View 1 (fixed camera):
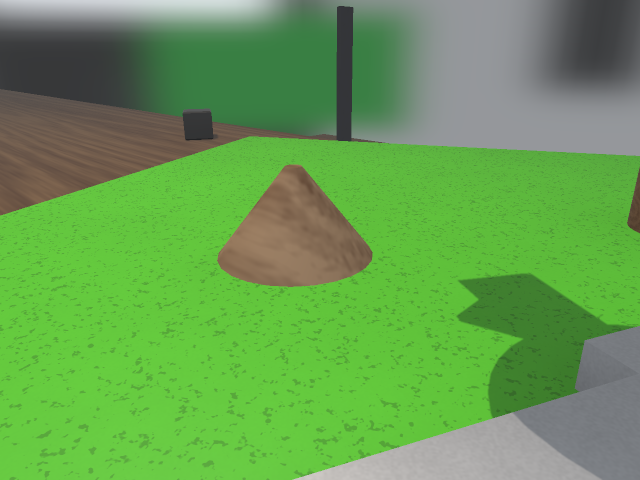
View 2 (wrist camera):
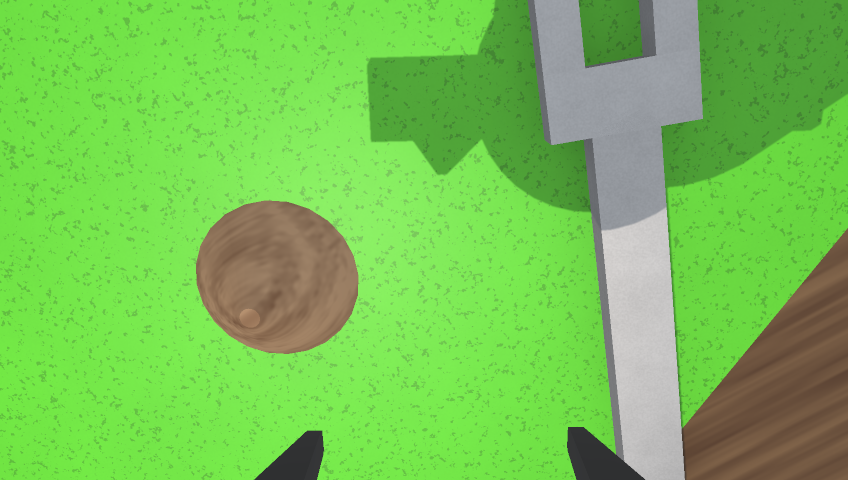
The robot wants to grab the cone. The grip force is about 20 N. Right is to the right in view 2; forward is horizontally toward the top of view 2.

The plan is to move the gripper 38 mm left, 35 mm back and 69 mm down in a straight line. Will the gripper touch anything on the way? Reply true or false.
false
